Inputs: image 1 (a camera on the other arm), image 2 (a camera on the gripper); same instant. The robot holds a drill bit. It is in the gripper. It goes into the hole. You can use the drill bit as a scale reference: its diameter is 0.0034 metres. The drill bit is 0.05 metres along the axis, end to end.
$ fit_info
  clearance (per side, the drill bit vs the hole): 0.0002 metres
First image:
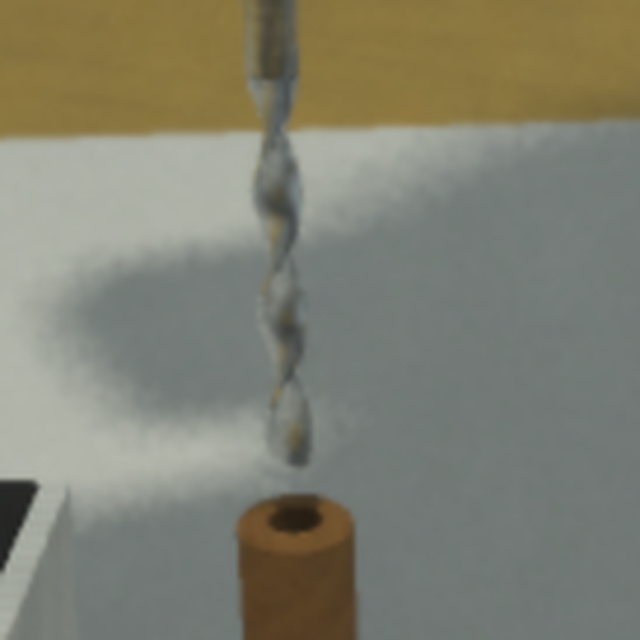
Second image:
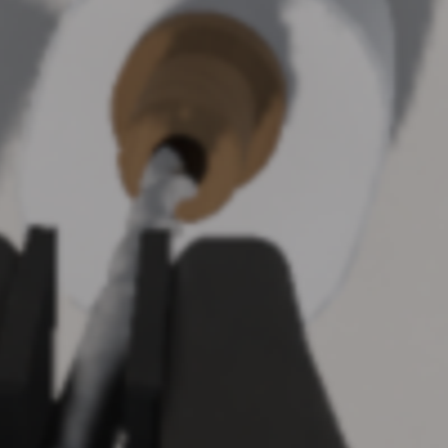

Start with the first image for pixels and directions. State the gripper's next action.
It's lined up and straight, so push it straight in.
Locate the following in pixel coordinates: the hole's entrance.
(294, 518)
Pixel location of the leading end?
(289, 458)
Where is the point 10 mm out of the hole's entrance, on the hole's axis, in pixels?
(289, 388)
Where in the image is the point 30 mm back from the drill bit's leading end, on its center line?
(270, 35)
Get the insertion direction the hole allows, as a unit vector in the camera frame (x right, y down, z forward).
[0.01, 0.89, 0.46]
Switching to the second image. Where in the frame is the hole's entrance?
(179, 163)
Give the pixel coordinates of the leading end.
(173, 173)
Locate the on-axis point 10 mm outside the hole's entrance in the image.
(164, 207)
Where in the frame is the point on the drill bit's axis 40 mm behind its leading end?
(94, 400)
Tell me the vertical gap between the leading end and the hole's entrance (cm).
0.44 cm
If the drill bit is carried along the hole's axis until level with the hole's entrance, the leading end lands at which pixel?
(179, 155)
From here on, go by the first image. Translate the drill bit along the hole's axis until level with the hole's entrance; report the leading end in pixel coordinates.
(292, 515)
